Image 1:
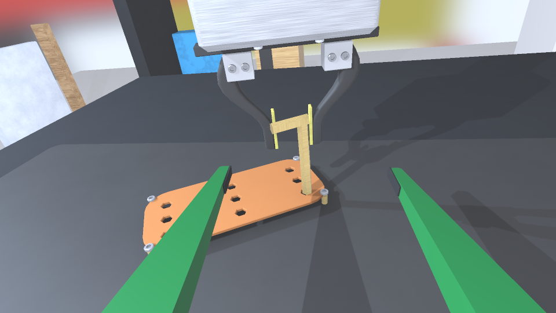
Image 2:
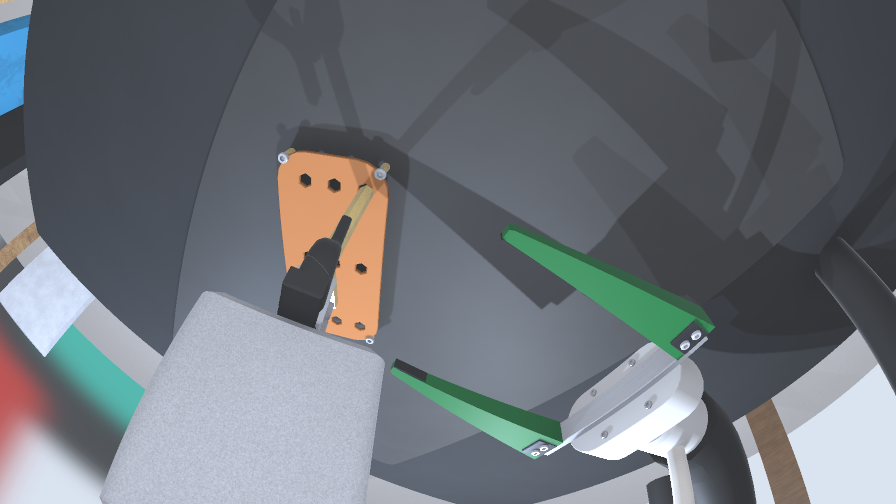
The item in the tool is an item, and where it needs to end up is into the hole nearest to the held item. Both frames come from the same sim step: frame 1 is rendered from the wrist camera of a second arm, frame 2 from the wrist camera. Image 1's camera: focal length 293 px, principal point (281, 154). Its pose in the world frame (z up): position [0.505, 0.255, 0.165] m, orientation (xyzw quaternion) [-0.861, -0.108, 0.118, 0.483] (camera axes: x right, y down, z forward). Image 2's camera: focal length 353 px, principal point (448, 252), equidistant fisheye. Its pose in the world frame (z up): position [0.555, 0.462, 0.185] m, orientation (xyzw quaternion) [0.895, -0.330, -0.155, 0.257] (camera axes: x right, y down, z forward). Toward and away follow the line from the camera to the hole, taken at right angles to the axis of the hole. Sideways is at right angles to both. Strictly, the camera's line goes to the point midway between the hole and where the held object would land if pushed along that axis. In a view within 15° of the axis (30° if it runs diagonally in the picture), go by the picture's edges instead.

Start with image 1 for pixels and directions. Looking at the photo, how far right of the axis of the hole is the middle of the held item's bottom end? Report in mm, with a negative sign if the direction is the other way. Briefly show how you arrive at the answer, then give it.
Tip at (307, 192), hole at (306, 191)
Gap along the axis ≈ 0.3 mm
Pushed straight in, it lands at (307, 192)
Its miss has a component of 1.0 px right
Scale that way ≈ 1.18 px/mm
Offset = 1.0 / 1.18 = 0.8 mm
Answer: +0.8
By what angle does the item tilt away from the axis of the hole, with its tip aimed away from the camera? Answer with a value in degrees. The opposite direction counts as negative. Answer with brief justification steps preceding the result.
Tip at (307, 192)
50 mm back along its center line: (303, 141)
If it were straight, that would be at (303, 139)
The difference has a component of 1.3 px toward the camera
At about 0.62 px/mm, that's 1.3 / 0.62 = 2.1 mm
Its back end leans asin(2.1 / 50) = 2° that way, so its tip points away from the camera
Answer: +2
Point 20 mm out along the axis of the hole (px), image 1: (304, 171)
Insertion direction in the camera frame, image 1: [0.10, 0.86, 0.51]
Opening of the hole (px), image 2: (364, 191)
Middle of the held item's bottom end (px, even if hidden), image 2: (367, 191)
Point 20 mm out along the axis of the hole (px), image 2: (352, 207)
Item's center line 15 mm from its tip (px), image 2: (359, 203)
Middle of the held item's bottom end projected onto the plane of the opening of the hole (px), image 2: (367, 191)
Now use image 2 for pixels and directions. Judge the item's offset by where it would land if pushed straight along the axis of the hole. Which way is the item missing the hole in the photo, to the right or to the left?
It's missing it to the right.
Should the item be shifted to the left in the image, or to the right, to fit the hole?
It should be shifted to the left.
